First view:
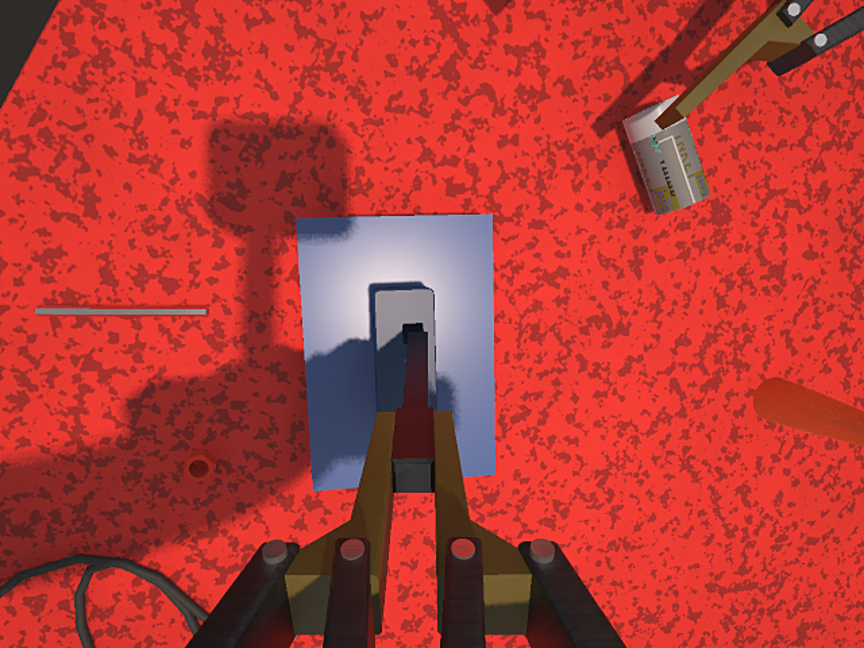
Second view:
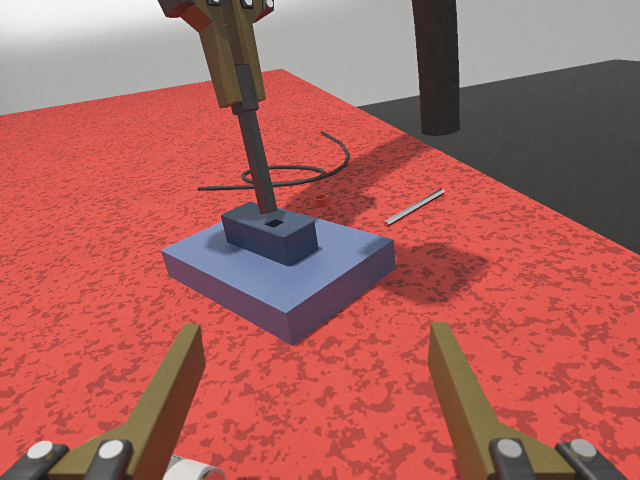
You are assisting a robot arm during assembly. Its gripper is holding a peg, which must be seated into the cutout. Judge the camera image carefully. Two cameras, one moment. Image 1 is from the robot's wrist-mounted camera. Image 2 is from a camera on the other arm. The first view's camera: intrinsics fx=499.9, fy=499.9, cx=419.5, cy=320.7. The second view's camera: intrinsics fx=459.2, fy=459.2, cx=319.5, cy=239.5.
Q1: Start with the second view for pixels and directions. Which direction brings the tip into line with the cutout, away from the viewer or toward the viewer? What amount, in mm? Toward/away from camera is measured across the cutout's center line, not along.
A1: 0.6 mm toward
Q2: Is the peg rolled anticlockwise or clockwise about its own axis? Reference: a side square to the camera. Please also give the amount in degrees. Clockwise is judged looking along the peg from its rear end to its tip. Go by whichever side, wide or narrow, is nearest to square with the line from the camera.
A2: Hard to tell from this view: probably between 18° anticlockwise and 53° anticlockwise. A closer look or another angle would help.
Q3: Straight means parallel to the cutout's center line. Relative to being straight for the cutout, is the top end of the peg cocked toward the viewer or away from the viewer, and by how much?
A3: Away from the viewer, 18°
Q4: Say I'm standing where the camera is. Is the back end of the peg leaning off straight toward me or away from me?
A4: Away
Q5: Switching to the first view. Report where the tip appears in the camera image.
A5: [418, 340]
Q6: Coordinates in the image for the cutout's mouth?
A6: [413, 333]
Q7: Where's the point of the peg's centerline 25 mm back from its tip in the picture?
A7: [417, 369]
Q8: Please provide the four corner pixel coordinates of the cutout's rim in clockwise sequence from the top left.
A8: [402, 324], [422, 323], [423, 343], [403, 344]
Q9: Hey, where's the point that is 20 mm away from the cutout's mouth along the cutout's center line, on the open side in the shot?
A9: [419, 341]
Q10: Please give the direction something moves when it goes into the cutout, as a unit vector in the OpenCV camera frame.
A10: [-0.14, -0.13, 0.98]
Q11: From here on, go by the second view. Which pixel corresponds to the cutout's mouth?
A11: [274, 223]
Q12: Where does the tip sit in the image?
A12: [269, 212]
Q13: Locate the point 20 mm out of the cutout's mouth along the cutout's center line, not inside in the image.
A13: [268, 191]
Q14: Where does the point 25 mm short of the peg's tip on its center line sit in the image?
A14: [259, 170]
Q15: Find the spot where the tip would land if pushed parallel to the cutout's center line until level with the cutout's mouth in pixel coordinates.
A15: [271, 223]
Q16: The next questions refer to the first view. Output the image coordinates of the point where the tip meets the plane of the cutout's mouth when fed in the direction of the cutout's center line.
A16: [416, 337]
